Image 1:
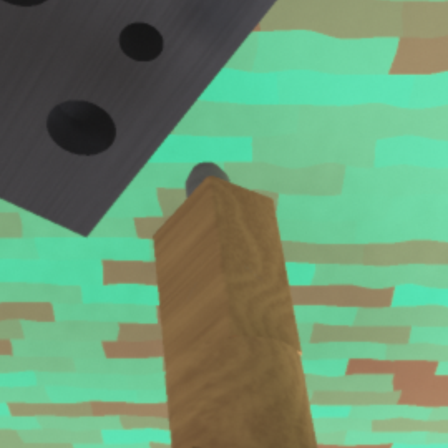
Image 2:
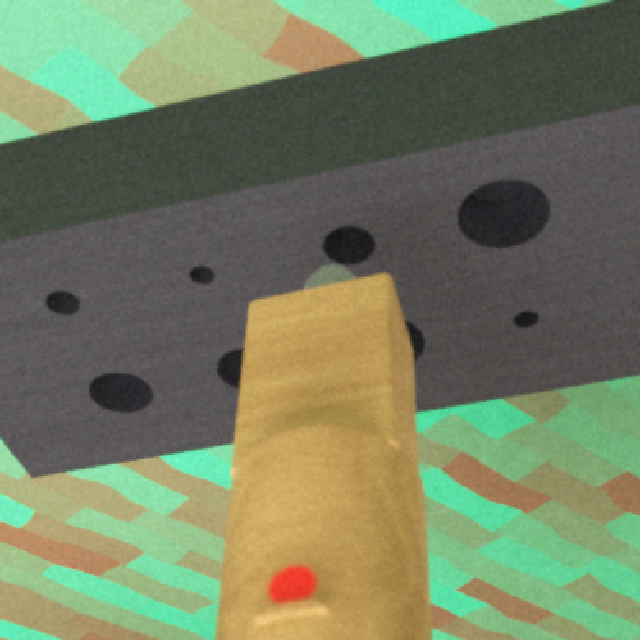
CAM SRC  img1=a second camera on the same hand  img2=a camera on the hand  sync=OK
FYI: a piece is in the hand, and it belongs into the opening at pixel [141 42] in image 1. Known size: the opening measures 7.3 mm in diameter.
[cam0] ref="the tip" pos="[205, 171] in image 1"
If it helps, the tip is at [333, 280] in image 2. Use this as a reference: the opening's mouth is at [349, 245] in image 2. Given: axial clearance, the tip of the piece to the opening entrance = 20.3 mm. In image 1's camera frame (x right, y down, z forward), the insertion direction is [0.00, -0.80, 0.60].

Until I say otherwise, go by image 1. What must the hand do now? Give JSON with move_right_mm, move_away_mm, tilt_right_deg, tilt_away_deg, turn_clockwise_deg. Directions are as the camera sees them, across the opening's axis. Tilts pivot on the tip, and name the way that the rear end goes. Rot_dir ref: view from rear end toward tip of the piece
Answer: {"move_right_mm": -11.9, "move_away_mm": -7.9, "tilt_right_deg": -8, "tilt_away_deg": -6, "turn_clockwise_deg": 0}
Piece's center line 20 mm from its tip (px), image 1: [220, 276]
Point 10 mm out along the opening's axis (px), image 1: [136, 80]
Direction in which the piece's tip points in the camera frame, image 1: [-0.13, -0.86, 0.49]
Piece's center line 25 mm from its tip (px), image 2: [329, 422]
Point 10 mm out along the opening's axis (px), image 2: [350, 299]
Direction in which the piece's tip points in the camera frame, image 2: [0.02, -0.68, 0.73]
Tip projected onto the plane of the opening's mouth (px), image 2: [332, 166]
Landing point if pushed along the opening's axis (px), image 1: [209, 91]
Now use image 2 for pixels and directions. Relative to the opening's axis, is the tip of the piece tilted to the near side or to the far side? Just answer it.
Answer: Far side
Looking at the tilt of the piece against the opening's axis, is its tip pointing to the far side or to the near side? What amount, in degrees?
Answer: 10.4 deg to the far side
